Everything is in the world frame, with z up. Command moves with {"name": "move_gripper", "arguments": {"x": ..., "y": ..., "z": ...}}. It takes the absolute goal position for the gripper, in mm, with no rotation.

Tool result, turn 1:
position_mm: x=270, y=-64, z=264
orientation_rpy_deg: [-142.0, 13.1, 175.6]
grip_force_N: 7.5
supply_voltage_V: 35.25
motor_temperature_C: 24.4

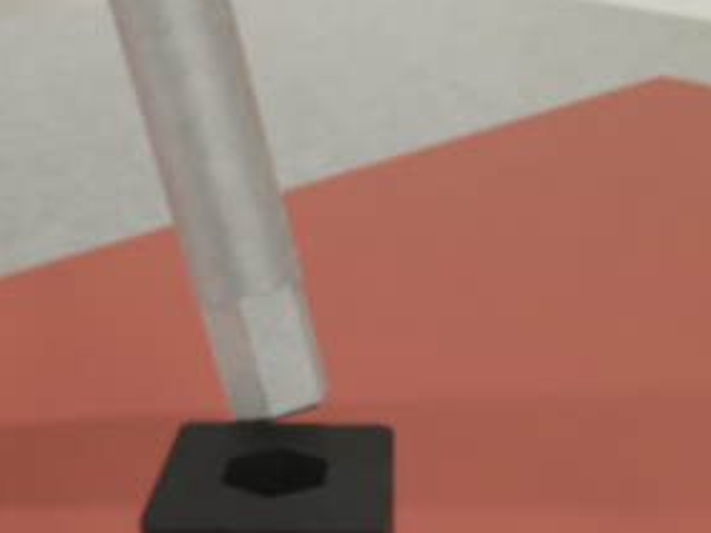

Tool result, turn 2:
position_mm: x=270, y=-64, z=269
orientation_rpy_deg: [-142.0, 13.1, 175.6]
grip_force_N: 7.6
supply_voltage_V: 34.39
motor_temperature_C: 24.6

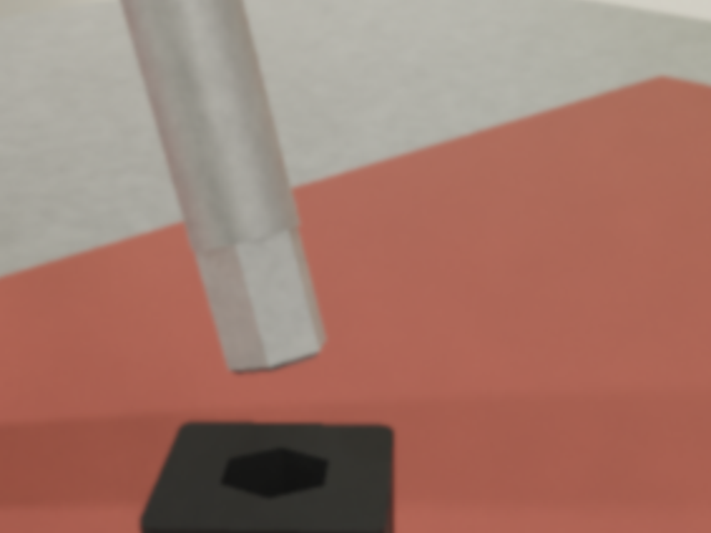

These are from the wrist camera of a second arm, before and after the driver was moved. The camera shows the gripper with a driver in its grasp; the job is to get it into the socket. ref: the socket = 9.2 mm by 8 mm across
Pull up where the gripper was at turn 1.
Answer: x=270, y=-64, z=264
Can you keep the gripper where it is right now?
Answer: {"name": "move_gripper", "arguments": {"x": 270, "y": -64, "z": 269}}
